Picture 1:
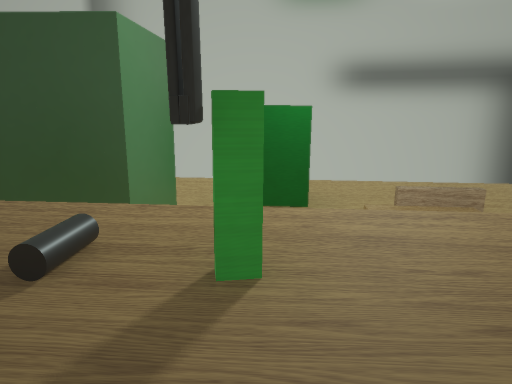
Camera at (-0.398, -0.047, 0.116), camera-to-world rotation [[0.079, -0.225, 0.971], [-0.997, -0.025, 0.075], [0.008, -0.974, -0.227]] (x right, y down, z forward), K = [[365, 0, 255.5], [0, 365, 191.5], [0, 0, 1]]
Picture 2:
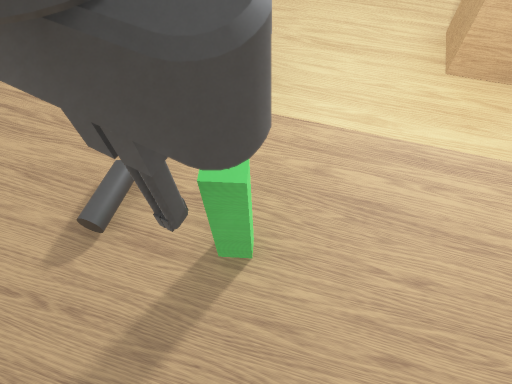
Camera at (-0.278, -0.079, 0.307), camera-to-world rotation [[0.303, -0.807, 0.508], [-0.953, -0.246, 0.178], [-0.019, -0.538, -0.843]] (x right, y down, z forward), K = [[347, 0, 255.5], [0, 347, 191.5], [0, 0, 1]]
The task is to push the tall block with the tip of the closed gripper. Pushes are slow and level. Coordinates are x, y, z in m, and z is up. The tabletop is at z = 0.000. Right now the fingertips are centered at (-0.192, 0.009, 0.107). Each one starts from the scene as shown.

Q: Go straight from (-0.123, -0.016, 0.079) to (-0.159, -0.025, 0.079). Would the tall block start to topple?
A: Yes.

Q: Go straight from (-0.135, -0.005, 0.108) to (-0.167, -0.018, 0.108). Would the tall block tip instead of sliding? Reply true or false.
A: true
